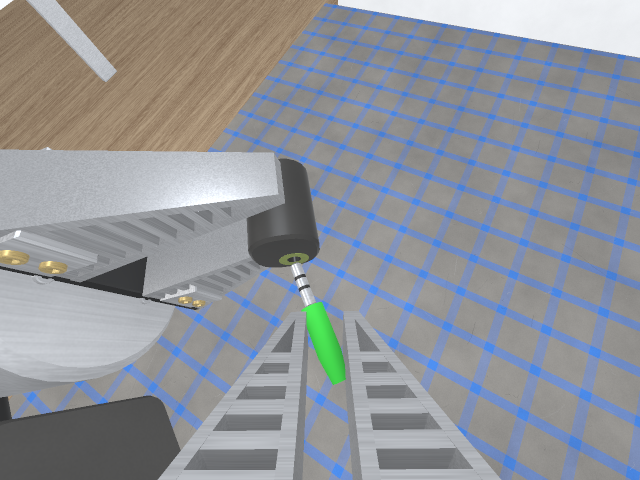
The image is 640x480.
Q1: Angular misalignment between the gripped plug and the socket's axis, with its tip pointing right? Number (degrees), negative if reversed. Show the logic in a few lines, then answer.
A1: Tip at x=295, y=264
30 mm back along its center line: x=333, y=363
If it were straight, that would be at x=308, y=370
The difference has a component of 26.1 px right
At about 3.78 px/mm, that's 26.1 / 3.78 = 6.9 mm
Its tail end leans asin(6.9 / 30) = 13° that way, so its tip points left
Answer: -13
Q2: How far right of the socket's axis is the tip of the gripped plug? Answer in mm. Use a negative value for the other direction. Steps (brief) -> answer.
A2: Tip at x=295, y=264, socket at x=294, y=259
Gap along the axis ≈ 0.4 mm
Pushed straight in, it lands at x=294, y=263
Its miss has a component of 0.4 px right
Scale that way ≈ 3.29 px/mm
Offset = 0.4 / 3.29 = 0.1 mm
Answer: +0.1
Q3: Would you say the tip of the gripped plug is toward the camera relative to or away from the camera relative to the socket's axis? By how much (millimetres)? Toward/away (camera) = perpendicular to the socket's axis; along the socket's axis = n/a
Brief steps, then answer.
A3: Tip at x=295, y=264, socket at x=294, y=259
Gap along the axis ≈ 0.4 mm
Pushed straight in, it lands at x=294, y=263
Its miss has a component of 3.8 px away from the camera
Scale that way ≈ 1.22 px/mm
Offset = 3.8 / 1.22 = 3.1 mm
Answer: 3.1 mm away
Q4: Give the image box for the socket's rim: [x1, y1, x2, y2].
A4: [287, 256, 301, 262]
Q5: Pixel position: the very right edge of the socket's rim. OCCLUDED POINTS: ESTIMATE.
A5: x=301, y=258
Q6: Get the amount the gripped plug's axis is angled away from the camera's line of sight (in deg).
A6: 71
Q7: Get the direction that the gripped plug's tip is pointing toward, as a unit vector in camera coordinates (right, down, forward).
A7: [-0.38, -0.85, 0.38]
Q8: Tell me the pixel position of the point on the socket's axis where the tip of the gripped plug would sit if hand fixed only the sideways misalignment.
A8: x=294, y=260
